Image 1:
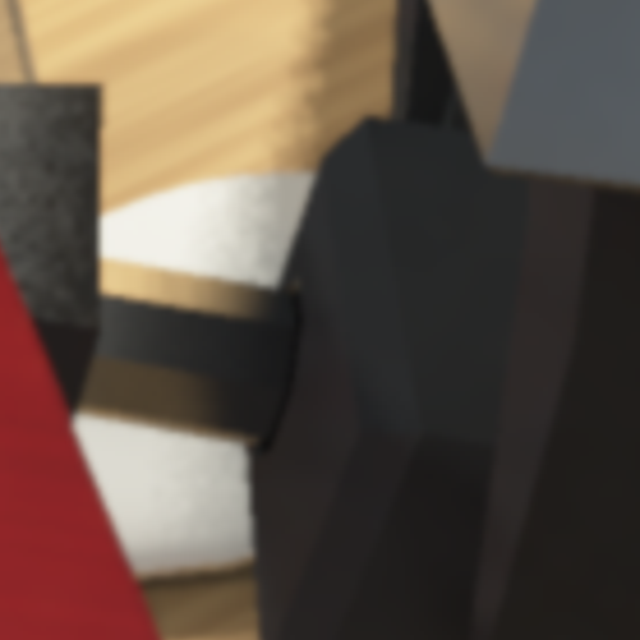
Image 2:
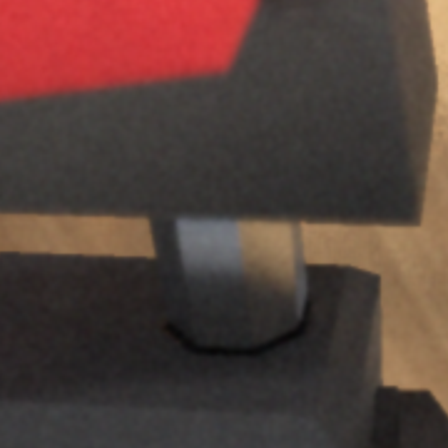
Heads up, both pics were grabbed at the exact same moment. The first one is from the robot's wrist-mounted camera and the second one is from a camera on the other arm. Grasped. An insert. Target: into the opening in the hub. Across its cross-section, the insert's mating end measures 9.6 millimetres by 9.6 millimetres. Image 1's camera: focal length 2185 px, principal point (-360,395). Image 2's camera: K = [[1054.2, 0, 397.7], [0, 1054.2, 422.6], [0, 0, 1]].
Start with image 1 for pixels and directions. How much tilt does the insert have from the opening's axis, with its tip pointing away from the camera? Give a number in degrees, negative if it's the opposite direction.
+0.2
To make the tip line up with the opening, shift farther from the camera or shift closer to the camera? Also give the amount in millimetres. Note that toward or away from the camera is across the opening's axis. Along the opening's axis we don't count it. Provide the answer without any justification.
0.0 mm
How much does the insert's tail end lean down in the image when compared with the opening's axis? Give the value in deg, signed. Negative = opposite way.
+0.2
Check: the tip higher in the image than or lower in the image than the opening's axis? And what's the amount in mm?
0.0 mm
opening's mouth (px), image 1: (275,369)
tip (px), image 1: (273,369)
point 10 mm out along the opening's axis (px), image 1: (117,340)
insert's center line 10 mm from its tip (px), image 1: (114,340)
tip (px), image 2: (238,309)
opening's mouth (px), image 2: (238,311)
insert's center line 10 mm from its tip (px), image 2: (222,185)
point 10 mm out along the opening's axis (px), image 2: (223,187)
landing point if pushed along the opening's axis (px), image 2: (238,311)
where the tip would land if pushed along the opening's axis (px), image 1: (275,370)
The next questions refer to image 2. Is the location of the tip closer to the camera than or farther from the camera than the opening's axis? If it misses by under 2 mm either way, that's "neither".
neither
